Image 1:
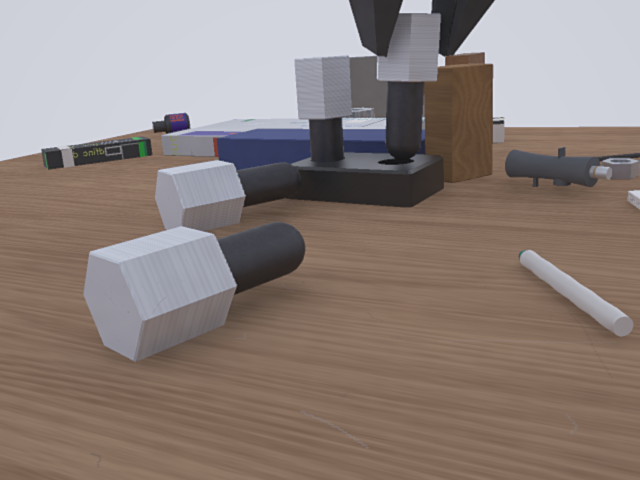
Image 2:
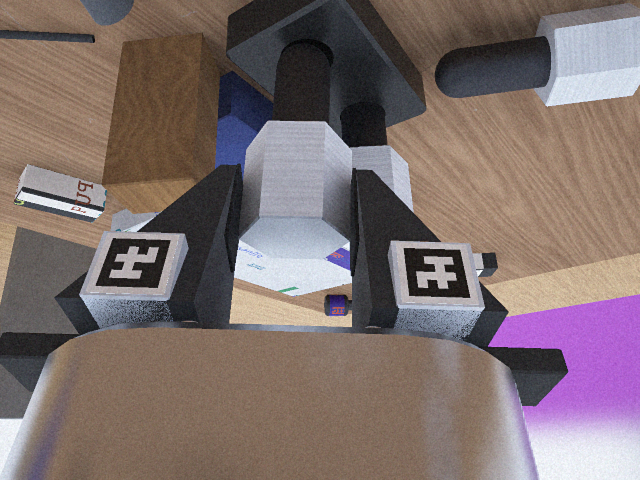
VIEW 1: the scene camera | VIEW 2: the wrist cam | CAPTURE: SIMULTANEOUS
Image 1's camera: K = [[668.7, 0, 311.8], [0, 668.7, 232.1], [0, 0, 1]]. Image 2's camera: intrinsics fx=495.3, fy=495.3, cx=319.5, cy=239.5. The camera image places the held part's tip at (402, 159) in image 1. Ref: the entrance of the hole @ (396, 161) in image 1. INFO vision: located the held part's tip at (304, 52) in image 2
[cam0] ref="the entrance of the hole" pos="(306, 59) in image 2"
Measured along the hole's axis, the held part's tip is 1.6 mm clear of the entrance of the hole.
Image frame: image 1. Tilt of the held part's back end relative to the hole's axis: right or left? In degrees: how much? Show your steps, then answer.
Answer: Leading end at (402, 159)
50 mm back along its center line: (406, 59)
If it were straight, that would be at (399, 59)
The difference has a component of 7.5 px right
At about 2.04 px/mm, that's 7.5 / 2.04 = 3.7 mm
Its back end leans asin(3.7 / 50) = 4° that way, so its leading end points left
Answer: Right, 4°
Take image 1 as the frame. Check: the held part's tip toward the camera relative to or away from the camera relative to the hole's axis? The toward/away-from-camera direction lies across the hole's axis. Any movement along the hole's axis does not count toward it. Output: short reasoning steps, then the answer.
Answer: Image 1: leading end at (402, 159), hole at (396, 161)
Image 2: leading end at (304, 52), hole at (306, 59)
Let g be the gap along the axis, d the offset away from image 1's camera, and s the offset to the right in image 1
s ≈ 3.3 mm
In image 1 it looks 0.9 mm out along the axis: 0.98 g + 0.17 d = 0.9
In image 2 it looks -0.8 mm across the axis (right is positive): -0.53 d - 0.85 s = -0.8
Solving: g = 1.6 mm, d = -3.8 mm
Answer: Toward
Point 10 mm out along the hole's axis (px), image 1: (395, 142)
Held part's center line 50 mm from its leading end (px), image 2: (297, 176)
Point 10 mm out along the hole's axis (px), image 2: (307, 81)
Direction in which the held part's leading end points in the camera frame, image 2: [0.03, -0.91, 0.41]
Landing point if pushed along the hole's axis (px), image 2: (304, 48)
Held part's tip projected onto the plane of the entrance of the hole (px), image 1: (402, 162)
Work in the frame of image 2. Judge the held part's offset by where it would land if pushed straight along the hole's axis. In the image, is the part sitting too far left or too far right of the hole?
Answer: Left
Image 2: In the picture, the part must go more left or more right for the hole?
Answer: More right
